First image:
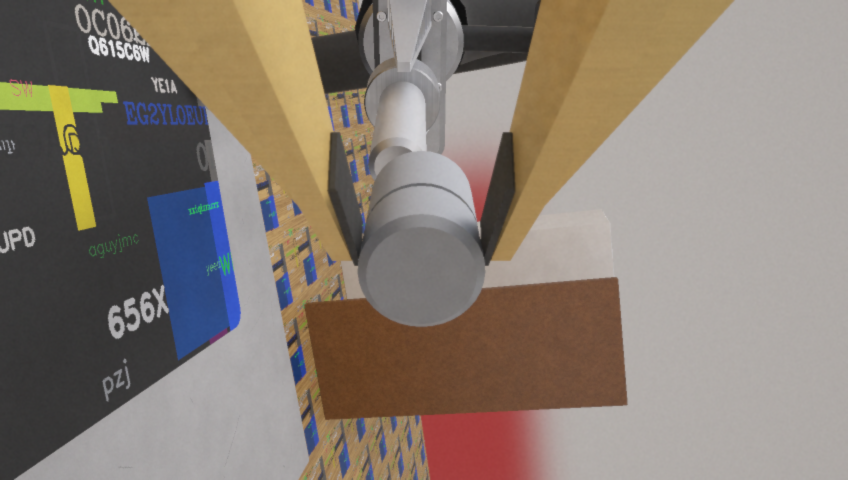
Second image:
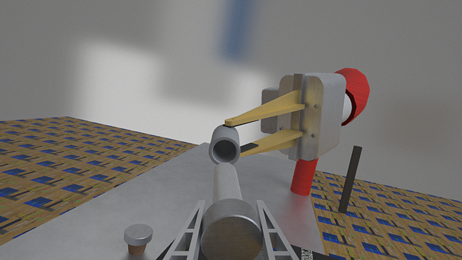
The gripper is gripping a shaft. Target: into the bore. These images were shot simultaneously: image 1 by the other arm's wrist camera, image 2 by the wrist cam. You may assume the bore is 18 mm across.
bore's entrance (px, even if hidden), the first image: (421, 198)
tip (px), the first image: (397, 167)
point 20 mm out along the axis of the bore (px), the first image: (421, 170)
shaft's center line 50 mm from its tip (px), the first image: (401, 108)
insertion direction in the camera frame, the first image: [0.00, 0.43, -0.90]
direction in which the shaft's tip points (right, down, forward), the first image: [0.00, 0.49, -0.87]
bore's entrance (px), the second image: (224, 151)
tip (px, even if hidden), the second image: (224, 172)
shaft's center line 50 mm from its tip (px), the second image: (229, 216)
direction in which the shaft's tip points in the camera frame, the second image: [-0.07, -0.27, 0.96]
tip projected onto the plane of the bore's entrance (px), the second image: (225, 160)
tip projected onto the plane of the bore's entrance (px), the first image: (394, 196)
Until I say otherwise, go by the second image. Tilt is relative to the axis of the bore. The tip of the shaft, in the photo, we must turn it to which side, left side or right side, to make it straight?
right
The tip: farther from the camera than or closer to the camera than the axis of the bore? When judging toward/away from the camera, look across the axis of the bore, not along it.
farther
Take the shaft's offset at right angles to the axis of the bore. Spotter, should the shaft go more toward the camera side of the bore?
Yes
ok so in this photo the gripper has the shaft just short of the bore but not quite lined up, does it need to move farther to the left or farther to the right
farther to the left
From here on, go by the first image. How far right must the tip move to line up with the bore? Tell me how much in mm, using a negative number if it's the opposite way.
7
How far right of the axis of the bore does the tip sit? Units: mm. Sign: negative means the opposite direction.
-7
